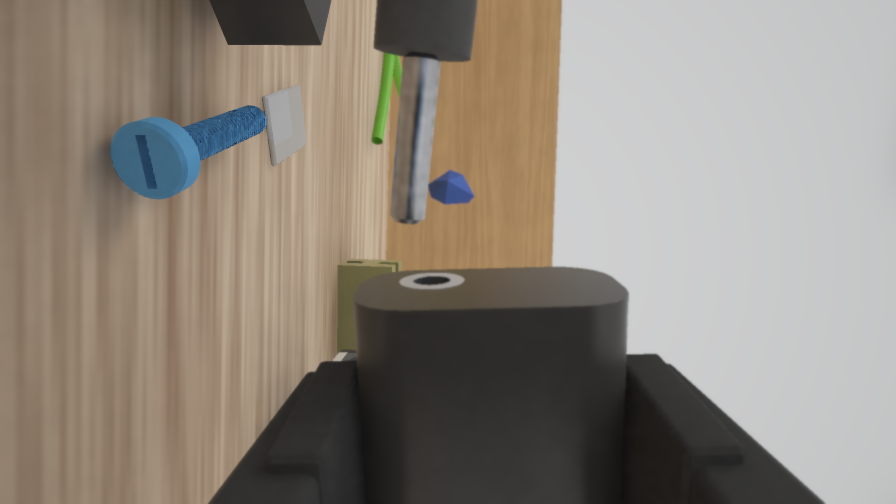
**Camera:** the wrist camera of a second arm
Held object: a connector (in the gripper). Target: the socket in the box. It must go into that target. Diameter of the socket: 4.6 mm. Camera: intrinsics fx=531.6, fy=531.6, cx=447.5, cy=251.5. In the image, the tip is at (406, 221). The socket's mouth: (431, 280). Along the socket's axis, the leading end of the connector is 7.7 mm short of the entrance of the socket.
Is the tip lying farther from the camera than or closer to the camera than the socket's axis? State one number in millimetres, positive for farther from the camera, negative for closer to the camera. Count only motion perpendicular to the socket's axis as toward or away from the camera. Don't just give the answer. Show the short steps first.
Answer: Tip at (406, 221), socket at (431, 280)
Gap along the axis ≈ 7.7 mm
Pushed straight in, it lands at (409, 287)
Its miss has a component of 6.2 px closer to the camera
Scale that way ≈ 2.14 px/mm
Offset = 6.2 / 2.14 = 2.9 mm
=> -2.9
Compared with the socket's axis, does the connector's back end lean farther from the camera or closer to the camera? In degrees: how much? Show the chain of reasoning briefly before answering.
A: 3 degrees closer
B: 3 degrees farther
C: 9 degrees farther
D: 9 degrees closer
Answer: If it were straight, the connector would be seen about 82° from end-on
It's seen about 79° from end-on
Its back end leans 82 - 79 = 3° closer to the camera, so its tip points farther from the camera
=> A
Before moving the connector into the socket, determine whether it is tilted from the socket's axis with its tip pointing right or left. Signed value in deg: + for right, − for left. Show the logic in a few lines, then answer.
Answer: Tip at (406, 221)
20 mm back along its center line: (424, 33)
If it were straight, that would be at (398, 34)
The difference has a component of 26.0 px right
At about 9.54 px/mm, that's 26.0 / 9.54 = 2.7 mm
Its back end leans asin(2.7 / 20) = 8° that way, so its tip points left
=> -8
